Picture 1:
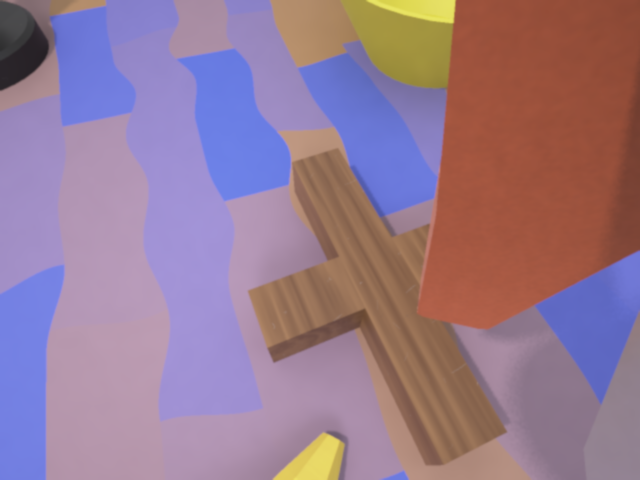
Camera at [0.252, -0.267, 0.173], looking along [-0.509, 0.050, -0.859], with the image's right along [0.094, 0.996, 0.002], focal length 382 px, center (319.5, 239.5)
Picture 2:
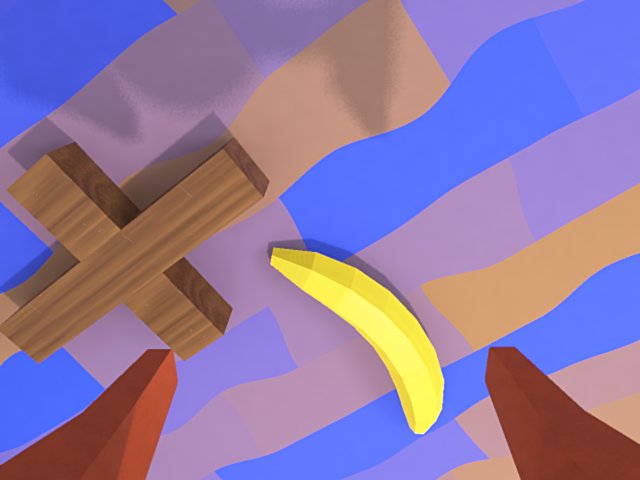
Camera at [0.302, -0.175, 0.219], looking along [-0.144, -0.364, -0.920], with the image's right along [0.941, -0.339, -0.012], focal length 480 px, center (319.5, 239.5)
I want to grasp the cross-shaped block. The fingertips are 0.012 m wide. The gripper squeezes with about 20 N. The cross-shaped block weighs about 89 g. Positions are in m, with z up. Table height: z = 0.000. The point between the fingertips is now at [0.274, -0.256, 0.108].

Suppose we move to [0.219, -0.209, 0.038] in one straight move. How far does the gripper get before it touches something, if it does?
All the way

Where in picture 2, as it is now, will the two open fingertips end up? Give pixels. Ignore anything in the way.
[49, 199] and [269, 196]

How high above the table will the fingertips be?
0.038 m
